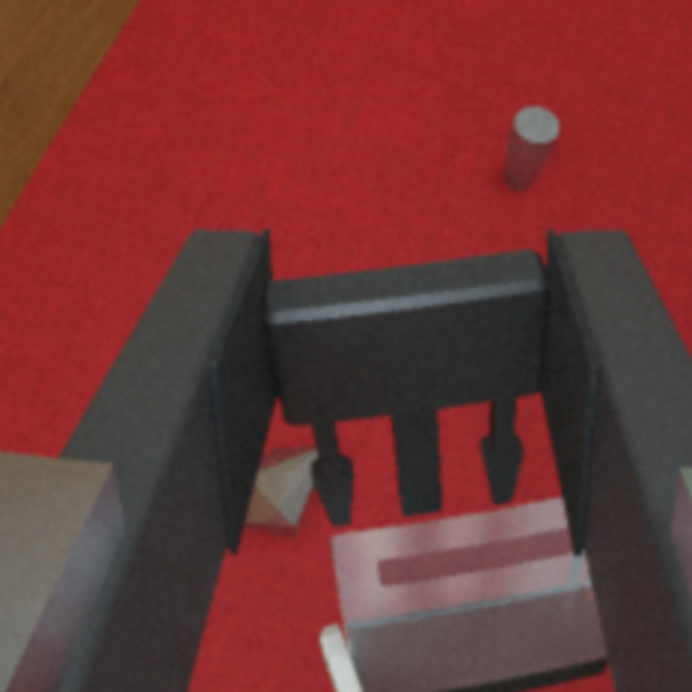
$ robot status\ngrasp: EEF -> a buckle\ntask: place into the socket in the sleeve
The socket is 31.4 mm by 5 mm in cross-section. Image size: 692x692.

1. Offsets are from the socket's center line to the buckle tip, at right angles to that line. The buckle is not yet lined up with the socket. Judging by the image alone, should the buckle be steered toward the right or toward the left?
Toward the right
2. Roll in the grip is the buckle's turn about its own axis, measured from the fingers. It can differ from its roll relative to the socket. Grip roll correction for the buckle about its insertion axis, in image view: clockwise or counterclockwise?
clockwise
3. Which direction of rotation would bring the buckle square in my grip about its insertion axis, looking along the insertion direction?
Clockwise
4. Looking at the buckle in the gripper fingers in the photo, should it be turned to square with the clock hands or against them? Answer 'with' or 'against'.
with
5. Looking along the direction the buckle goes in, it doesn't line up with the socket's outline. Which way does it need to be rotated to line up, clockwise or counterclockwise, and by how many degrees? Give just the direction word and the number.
counterclockwise 2.3
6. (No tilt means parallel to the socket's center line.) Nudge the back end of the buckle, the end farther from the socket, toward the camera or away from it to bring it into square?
Away from it
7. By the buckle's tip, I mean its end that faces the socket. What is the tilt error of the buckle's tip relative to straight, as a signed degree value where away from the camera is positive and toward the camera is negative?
+2.0°
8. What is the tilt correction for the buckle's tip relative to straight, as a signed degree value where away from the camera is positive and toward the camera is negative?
-2.0°
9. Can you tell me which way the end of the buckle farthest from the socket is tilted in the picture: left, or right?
Left
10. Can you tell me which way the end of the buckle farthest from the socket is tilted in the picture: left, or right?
Left
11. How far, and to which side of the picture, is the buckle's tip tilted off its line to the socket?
1.6° to the right
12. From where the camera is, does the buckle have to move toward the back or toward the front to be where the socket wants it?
front
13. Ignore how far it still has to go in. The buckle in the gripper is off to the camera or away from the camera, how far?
Away from the camera, 7.6 mm.
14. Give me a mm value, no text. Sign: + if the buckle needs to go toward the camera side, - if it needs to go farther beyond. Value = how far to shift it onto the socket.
7.6
